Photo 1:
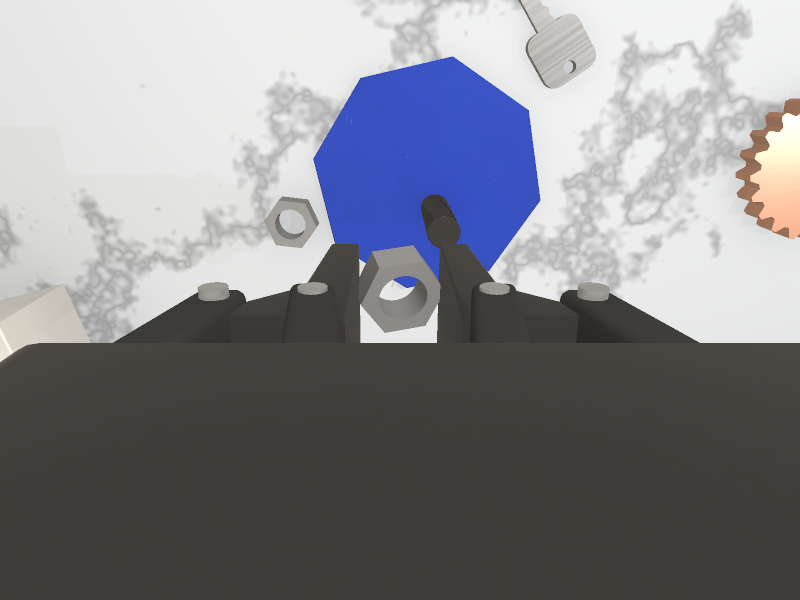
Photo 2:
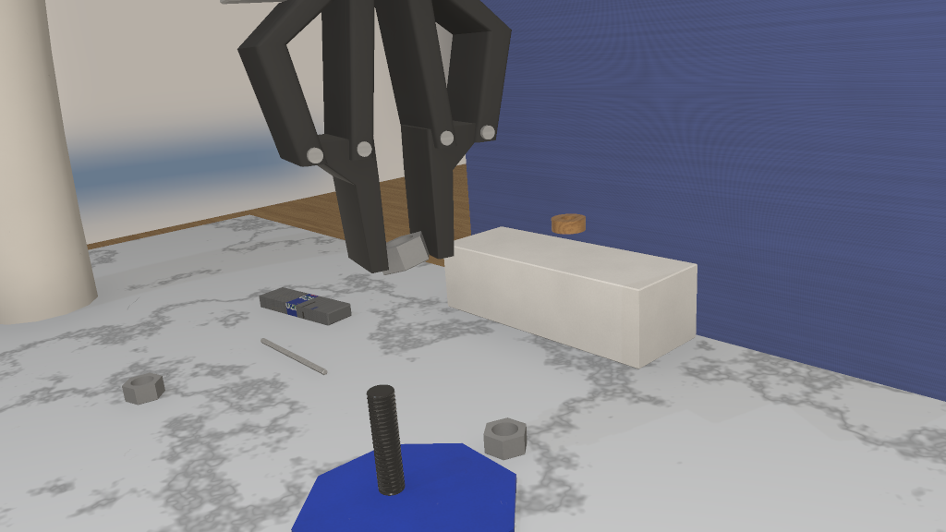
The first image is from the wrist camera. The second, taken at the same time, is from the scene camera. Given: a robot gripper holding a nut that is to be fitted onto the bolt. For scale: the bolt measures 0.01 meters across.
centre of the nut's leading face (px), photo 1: [394, 279]
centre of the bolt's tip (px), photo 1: [444, 233]
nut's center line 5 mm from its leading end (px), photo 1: [399, 290]
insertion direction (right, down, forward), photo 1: [0.00, -0.34, 0.94]
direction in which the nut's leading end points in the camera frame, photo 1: [-0.21, -0.49, 0.84]
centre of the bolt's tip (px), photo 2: [380, 390]
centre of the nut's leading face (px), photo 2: [407, 264]
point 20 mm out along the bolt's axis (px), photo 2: [374, 337]
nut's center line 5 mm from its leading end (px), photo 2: [402, 251]
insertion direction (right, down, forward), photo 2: [0.07, 0.95, 0.29]
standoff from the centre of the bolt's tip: 42.5 mm
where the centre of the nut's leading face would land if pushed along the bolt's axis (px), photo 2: [418, 378]
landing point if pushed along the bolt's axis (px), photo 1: [393, 235]

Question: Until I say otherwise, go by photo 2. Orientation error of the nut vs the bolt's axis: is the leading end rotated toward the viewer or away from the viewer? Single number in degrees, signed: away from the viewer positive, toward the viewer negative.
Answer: -6

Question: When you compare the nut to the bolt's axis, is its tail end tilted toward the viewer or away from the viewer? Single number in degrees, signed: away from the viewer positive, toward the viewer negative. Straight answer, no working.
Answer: 6

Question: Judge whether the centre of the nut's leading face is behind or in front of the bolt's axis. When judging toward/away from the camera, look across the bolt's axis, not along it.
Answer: behind

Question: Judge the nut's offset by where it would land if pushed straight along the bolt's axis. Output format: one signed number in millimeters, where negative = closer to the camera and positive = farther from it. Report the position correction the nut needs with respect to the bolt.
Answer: -5.7

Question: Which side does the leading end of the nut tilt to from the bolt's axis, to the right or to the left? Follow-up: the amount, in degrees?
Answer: 15 degrees right
